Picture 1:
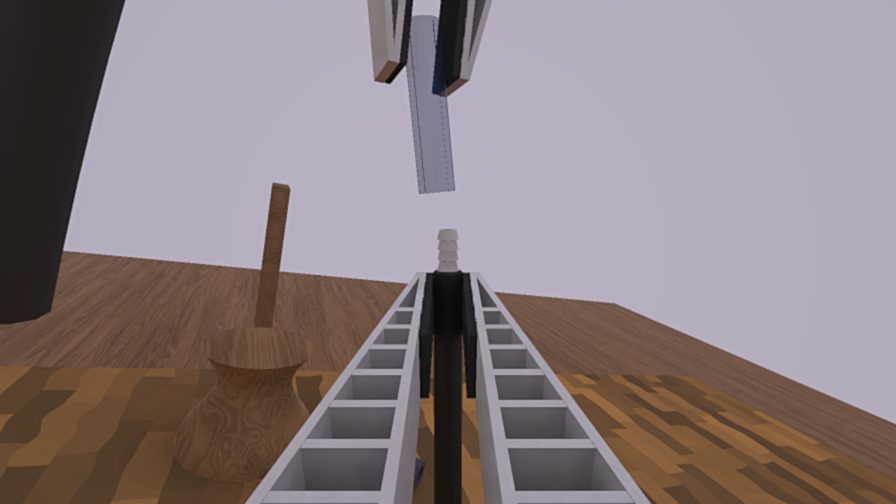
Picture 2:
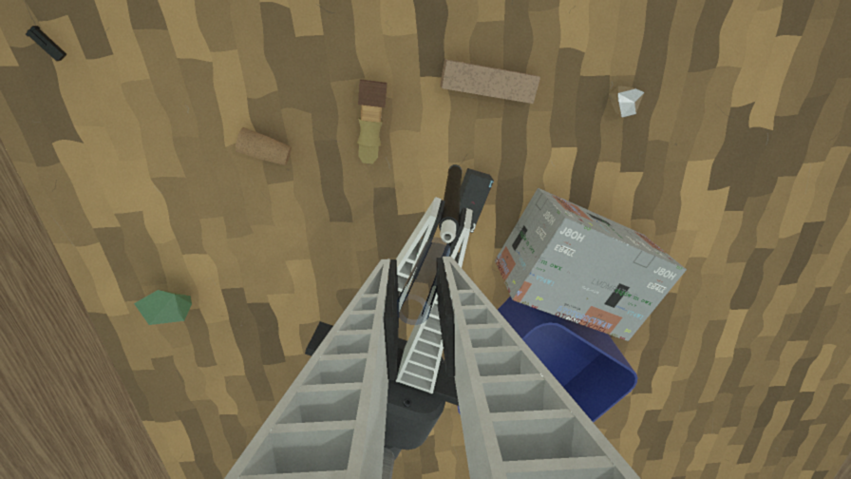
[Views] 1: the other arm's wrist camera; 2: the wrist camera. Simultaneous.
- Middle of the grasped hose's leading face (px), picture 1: [437, 192]
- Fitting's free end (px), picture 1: [448, 229]
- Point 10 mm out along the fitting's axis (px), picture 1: [448, 195]
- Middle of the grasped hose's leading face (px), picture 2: [437, 249]
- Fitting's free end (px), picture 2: [447, 237]
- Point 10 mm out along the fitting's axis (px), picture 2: [446, 246]
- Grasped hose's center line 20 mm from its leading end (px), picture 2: [428, 270]
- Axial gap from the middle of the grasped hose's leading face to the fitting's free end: 11.0 mm
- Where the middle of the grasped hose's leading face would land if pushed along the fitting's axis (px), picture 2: [438, 238]
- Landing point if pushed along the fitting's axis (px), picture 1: [437, 229]
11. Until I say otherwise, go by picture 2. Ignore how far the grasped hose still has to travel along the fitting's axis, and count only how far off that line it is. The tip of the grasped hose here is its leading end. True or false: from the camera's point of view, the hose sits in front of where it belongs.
False
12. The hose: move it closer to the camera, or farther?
Closer
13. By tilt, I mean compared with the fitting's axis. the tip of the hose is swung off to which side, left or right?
right
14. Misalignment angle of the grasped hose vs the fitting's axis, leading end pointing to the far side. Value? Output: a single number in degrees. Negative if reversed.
0
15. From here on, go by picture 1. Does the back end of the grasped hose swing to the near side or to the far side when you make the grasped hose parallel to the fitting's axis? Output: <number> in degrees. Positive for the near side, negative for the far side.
-1
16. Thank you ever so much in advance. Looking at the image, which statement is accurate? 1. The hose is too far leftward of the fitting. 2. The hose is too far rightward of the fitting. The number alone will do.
1
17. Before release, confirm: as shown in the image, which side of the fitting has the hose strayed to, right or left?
Left
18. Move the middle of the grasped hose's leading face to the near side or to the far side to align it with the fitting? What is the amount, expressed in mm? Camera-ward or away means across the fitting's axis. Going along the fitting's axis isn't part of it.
2.0 mm to the far side
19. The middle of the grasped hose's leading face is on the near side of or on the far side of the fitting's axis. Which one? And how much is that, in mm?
2.0 mm to the near side
